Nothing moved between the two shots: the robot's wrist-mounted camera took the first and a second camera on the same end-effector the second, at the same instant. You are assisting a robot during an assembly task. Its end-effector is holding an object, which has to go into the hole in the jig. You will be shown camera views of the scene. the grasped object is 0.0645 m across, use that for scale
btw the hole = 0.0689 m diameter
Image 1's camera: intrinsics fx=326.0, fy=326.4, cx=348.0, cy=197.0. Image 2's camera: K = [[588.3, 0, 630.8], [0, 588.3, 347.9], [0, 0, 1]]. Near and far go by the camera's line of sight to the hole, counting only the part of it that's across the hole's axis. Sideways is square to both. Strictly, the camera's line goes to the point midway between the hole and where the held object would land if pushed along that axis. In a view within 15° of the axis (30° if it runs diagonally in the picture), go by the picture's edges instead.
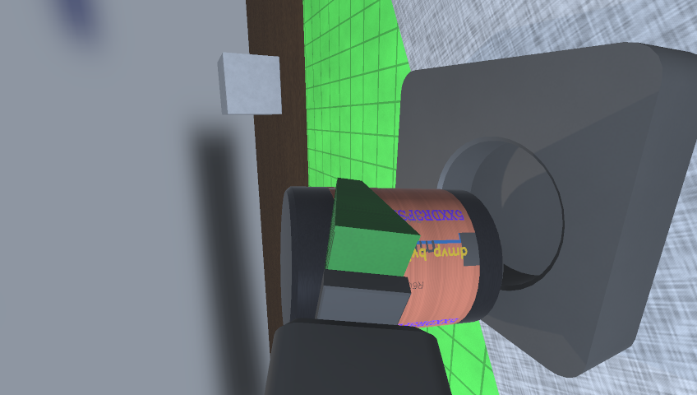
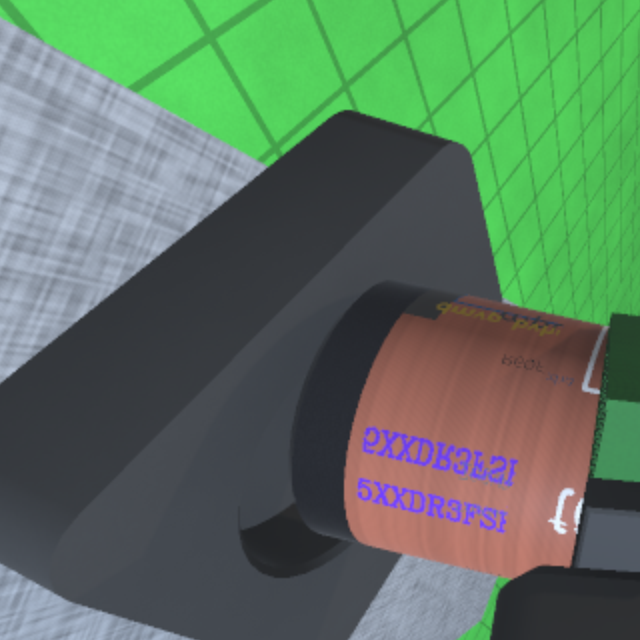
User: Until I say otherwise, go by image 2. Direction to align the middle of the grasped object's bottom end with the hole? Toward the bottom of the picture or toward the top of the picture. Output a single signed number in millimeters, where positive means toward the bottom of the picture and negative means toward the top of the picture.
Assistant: 12.0
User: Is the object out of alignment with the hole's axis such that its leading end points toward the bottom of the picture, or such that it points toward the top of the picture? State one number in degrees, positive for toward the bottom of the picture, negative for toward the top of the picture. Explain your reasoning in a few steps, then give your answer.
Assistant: Leading end at [365, 402]
50 mm back along its center line: [557, 446]
If it were straight, that would be at [542, 476]
The difference has a component of 34.9 px toward the top of the picture
At about 4.19 px/mm, that's 34.9 / 4.19 = 8.3 mm
Its tail end leans asin(8.3 / 50) = 10° that way, so its leading end points toward the bottom of the picture
Answer: 10
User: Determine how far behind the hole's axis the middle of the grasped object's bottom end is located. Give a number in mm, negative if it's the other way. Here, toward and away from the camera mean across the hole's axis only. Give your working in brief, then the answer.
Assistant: Image 2: leading end at [365, 402], hole at [355, 449]
Image 1: leading end at [460, 253], hole at [486, 213]
Let g be the gap along the axis, d the offset away from image 2's camera, and s the offset downward in image 2
s ≈ -12.0 mm
In image 2 it looks -3.3 mm out along the axis: 0.86 g + 0.51 d + 0.02 s = -3.3
In image 1 it looks 17.4 mm across the axis (down is positive): -0.99 d + 0.15 s = 17.4
Solving: g = 7.9 mm, d = -19.4 mm
Answer: -19.4
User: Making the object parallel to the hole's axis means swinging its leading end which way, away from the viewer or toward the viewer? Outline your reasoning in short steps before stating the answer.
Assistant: If it were straight, the object would be seen about 58° from end-on
It's seen about 66° from end-on
Its tail end leans 66 - 58 = 8° away from the viewer, so its leading end points toward the viewer
Answer: Away
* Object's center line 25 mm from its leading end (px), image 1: [414, 255]
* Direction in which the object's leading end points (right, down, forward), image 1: [0.96, 0.01, 0.26]
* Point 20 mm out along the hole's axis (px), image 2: [415, 475]
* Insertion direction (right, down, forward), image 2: [-0.92, -0.33, 0.19]
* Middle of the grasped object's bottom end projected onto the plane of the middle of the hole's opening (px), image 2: [340, 391]
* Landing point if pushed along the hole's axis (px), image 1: [471, 250]
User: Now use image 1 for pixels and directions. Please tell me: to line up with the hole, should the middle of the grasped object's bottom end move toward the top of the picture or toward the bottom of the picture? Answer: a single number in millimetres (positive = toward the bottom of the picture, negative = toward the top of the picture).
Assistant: -16.3
